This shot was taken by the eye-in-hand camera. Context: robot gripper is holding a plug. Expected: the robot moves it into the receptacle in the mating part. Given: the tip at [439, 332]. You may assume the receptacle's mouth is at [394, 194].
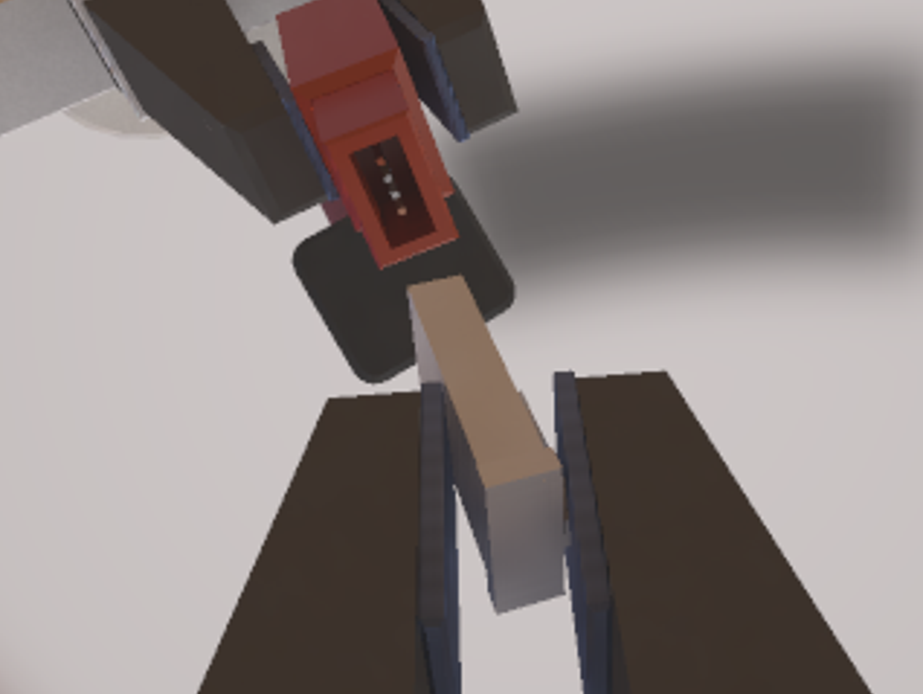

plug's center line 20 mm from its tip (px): [510, 503]
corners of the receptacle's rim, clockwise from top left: [348, 154], [397, 134], [437, 231], [390, 249]
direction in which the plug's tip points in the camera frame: [-0.31, -0.55, 0.77]
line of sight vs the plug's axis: 39°
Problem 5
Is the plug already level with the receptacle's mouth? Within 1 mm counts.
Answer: no
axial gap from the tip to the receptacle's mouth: 20.6 mm
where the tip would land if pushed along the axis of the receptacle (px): [399, 215]
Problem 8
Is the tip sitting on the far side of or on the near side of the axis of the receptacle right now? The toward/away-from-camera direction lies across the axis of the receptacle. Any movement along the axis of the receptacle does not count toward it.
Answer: far side
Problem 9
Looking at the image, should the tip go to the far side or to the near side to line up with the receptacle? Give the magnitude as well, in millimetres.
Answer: near side, 2.4 mm
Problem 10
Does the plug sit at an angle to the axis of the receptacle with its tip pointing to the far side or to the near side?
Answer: near side
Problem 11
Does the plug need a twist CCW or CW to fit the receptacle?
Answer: It needs a 14° twist CCW.
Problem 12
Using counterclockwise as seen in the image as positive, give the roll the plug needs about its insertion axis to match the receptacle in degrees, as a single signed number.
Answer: 14
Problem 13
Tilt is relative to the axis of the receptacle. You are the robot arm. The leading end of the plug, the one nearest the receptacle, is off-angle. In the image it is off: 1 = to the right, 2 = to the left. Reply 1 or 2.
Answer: 2
